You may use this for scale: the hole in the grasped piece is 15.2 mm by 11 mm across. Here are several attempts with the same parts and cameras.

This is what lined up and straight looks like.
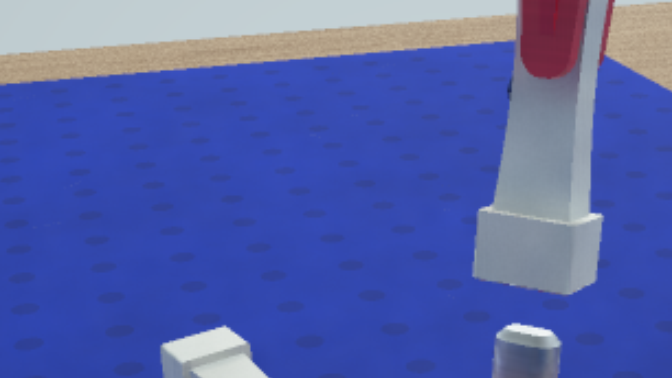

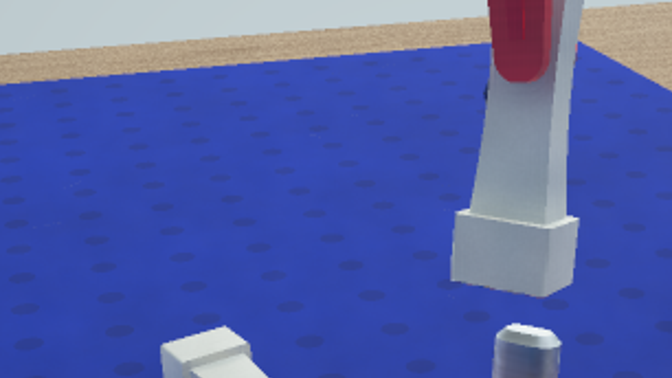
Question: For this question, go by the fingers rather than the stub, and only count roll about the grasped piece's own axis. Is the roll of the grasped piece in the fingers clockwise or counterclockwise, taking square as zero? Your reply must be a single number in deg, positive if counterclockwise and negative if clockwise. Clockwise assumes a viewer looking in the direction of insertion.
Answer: -0.8
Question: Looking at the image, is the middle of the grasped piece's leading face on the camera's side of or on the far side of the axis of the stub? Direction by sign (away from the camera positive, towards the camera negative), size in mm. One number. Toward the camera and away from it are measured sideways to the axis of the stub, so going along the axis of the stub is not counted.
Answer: +1.9
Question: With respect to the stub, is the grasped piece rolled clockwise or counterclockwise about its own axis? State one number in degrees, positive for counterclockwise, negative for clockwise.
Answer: +0.6
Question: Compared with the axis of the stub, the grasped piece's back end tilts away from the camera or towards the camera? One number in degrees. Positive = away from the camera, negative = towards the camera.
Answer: 0.0
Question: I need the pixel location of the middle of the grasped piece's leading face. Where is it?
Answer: (511, 282)
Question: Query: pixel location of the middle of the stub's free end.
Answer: (529, 330)
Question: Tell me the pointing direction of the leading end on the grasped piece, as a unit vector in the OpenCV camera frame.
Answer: [-0.08, 0.96, 0.27]

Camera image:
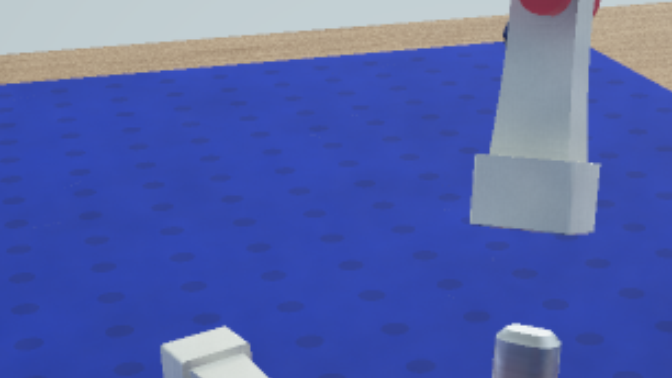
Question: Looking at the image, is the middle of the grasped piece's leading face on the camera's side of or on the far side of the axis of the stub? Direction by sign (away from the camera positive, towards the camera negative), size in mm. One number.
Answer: -2.4
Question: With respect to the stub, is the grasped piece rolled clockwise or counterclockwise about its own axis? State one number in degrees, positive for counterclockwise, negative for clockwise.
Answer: +1.5
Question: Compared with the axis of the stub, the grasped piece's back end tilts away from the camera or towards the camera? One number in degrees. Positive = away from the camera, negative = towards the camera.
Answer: +7.3
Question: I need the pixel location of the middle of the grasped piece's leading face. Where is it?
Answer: (532, 229)
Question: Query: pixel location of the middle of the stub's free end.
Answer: (529, 330)
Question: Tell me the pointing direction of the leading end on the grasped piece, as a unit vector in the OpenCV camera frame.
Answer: [-0.08, 0.99, 0.14]

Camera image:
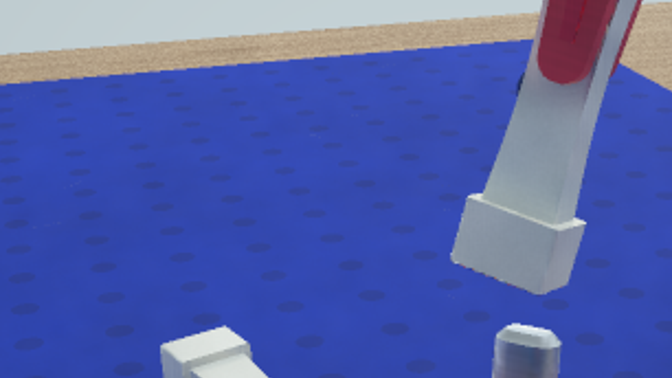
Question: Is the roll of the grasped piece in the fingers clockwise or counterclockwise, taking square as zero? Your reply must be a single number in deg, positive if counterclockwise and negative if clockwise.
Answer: 0.0
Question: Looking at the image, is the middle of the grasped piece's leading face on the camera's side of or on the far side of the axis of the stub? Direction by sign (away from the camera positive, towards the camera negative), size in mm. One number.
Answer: +5.1
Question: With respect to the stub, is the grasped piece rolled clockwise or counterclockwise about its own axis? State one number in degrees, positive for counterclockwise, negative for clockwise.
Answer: +0.5
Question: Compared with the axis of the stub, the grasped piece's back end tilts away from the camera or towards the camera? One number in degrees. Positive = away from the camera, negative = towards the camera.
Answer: -2.0
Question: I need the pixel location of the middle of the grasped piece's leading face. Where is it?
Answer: (509, 273)
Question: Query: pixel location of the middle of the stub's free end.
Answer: (529, 330)
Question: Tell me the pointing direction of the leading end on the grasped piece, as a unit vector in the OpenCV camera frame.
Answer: [-0.26, 0.92, 0.30]

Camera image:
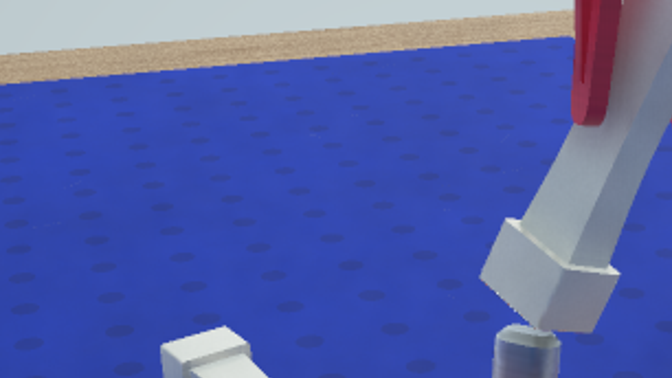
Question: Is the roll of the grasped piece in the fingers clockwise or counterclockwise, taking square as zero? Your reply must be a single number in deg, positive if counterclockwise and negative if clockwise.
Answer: +22.7
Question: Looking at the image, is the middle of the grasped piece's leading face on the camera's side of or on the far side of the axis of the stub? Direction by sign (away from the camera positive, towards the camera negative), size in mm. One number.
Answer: +1.8
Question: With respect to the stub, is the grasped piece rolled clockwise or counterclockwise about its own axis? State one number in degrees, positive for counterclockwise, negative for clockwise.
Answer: -25.8
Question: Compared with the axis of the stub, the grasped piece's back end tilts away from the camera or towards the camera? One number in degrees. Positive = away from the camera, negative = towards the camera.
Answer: -6.5
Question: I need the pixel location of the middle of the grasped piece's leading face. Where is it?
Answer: (534, 305)
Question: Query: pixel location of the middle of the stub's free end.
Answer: (529, 330)
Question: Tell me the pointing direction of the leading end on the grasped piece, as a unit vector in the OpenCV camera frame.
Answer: [-0.38, 0.85, 0.37]

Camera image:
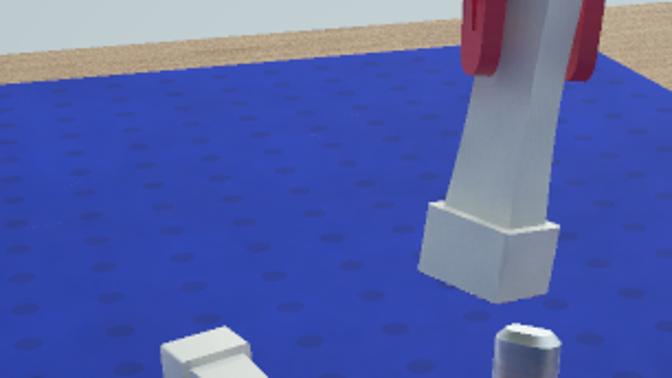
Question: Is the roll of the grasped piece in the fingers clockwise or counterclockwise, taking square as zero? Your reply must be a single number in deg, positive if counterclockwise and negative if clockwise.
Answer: +27.8
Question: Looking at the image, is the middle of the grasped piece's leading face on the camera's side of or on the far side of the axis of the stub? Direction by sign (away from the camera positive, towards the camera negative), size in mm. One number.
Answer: -8.0
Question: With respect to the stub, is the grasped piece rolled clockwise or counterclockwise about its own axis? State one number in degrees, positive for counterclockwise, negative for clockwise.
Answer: -15.2
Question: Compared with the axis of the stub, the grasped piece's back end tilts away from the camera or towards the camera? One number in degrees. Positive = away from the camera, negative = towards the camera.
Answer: -3.9
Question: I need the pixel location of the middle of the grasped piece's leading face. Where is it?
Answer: (482, 282)
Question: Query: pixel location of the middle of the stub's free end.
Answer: (529, 330)
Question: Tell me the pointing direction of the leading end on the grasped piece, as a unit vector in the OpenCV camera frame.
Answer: [-0.17, 0.93, 0.33]

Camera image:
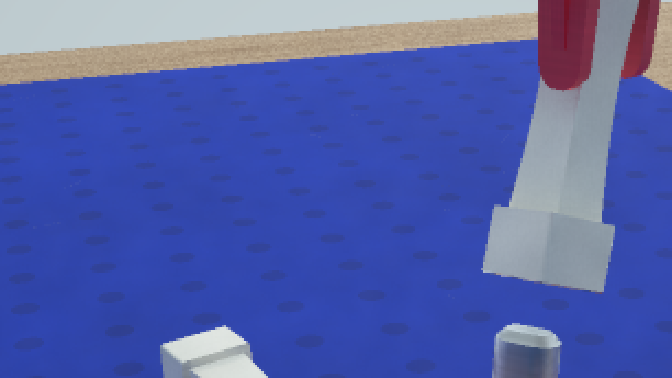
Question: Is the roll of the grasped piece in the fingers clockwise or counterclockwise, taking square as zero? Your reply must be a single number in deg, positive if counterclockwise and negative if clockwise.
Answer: -16.4
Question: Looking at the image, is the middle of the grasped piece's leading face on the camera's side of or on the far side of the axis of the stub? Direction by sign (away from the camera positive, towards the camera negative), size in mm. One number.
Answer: +2.2
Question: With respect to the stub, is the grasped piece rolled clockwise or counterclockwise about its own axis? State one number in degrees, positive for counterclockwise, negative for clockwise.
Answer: -31.6
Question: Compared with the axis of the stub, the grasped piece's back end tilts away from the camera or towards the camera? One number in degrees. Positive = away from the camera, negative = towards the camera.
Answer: +12.3
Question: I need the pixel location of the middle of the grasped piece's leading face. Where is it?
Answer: (541, 282)
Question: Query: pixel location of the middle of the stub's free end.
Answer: (529, 330)
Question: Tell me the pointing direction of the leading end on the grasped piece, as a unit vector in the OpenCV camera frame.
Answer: [-0.18, 0.98, 0.06]
